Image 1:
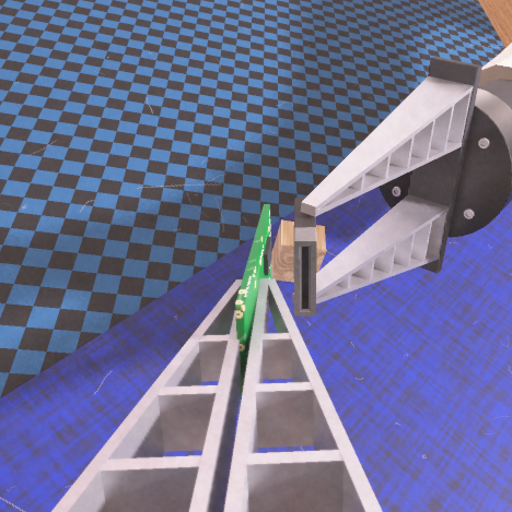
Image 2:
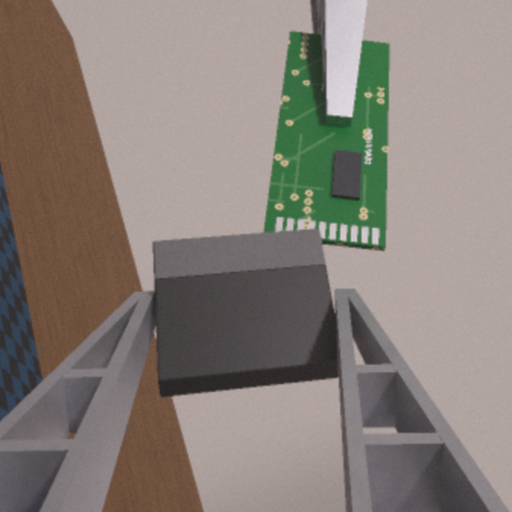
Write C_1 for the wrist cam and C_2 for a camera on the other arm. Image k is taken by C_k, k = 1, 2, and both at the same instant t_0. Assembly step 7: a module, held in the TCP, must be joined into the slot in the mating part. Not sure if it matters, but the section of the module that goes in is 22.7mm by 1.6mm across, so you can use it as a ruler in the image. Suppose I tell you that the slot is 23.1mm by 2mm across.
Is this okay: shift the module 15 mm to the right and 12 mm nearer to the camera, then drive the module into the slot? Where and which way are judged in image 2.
No. That move goes the wrong way. Swing the module's tail end 12.2 degrees to the left and 3.4 degrees nearer to the camera, pivoting on its tip. Shift the module 15 mm to the left and 12 mm nearer to the camera. Then slide it straight in.

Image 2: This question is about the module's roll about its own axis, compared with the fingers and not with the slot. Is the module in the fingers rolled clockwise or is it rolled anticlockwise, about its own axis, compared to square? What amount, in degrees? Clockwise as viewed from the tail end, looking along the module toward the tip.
0.0 degrees

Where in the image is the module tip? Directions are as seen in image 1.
[268, 243]

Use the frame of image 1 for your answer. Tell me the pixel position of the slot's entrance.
[305, 280]

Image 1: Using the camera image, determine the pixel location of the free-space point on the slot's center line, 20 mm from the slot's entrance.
[305, 328]

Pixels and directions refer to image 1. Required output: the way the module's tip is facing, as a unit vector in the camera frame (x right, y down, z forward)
[-0.03, -0.31, 0.95]

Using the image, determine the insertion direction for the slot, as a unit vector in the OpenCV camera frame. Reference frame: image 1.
[-0.05, -0.51, 0.86]

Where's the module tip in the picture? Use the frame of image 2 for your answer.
[324, 242]

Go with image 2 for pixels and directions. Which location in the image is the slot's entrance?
[237, 244]

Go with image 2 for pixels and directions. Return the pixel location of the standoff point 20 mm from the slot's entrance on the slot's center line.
[227, 151]

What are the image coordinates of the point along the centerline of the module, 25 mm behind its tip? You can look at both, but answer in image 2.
[332, 140]

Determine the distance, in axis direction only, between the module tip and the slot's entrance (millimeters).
5 mm

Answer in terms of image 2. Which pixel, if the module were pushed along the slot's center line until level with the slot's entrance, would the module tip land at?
[328, 266]

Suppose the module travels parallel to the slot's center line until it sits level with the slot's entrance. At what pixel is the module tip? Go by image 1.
[269, 232]

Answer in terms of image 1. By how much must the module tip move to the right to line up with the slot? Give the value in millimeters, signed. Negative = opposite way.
11
